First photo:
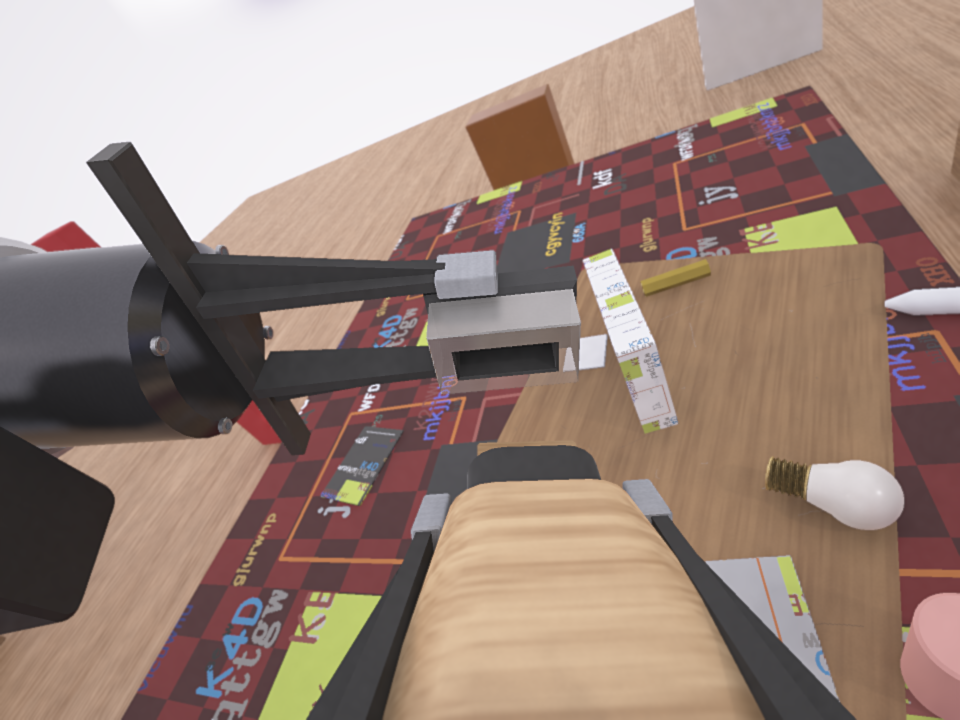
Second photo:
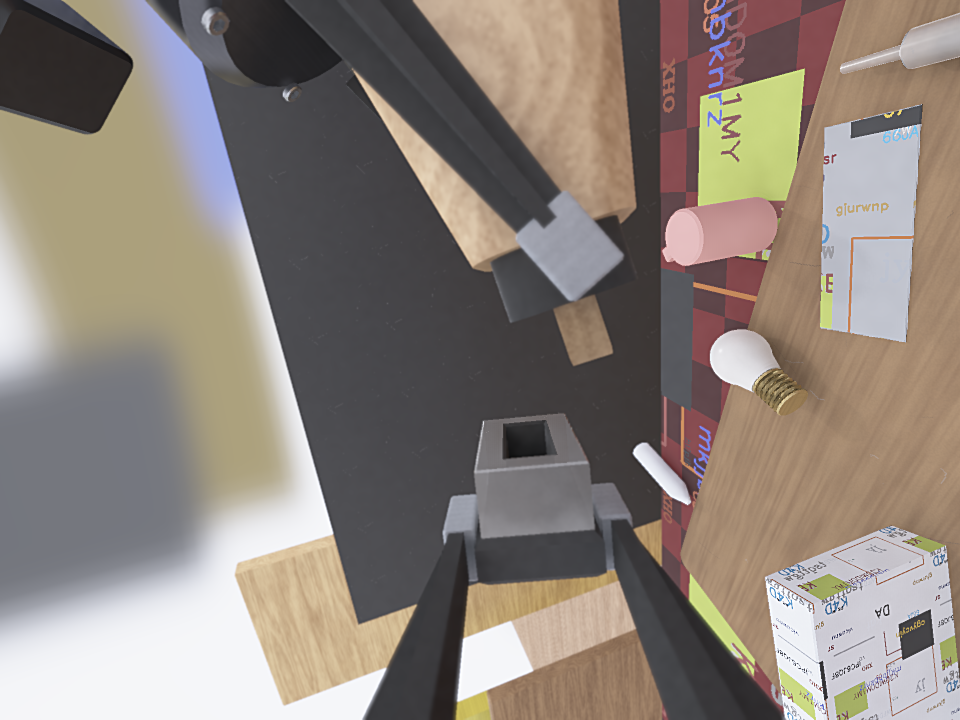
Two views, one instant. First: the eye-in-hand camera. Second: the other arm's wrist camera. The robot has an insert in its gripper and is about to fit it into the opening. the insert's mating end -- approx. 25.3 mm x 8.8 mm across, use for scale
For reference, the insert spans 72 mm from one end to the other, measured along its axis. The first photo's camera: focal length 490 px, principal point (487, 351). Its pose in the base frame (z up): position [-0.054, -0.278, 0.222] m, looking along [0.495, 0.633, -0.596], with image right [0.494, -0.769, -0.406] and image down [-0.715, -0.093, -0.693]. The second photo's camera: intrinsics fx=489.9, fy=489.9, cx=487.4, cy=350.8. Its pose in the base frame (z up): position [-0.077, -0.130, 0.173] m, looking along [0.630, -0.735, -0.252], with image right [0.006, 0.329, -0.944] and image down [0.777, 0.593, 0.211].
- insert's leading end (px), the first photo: (525, 453)
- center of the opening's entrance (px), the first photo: (506, 361)
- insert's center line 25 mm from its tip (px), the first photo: (537, 533)
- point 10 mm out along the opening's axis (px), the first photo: (508, 390)
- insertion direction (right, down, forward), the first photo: [-0.03, -0.71, 0.71]
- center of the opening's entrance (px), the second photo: (526, 437)
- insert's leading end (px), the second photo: (589, 352)
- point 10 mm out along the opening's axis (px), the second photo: (522, 395)
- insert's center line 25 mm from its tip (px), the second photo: (555, 250)
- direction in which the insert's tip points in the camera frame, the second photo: [0.33, 0.94, 0.07]
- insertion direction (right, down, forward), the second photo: [0.10, 0.99, 0.11]
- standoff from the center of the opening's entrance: 18.1 mm
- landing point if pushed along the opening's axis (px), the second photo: (595, 427)
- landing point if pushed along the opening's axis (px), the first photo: (520, 400)
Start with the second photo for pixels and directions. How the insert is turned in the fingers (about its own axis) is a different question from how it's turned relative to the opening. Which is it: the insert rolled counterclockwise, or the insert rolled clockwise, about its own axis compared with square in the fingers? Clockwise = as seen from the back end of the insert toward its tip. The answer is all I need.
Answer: clockwise
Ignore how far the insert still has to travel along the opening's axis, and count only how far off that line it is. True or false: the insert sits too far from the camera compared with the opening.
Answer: True
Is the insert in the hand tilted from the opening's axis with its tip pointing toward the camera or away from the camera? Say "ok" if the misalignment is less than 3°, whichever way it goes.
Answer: ok
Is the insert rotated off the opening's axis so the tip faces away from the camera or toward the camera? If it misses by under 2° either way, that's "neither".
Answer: neither
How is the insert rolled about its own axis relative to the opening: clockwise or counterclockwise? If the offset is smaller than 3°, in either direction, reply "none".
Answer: clockwise
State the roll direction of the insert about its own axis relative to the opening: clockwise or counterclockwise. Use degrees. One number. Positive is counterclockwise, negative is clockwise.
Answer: -6
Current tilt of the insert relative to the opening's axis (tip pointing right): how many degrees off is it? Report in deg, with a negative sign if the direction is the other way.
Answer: 14
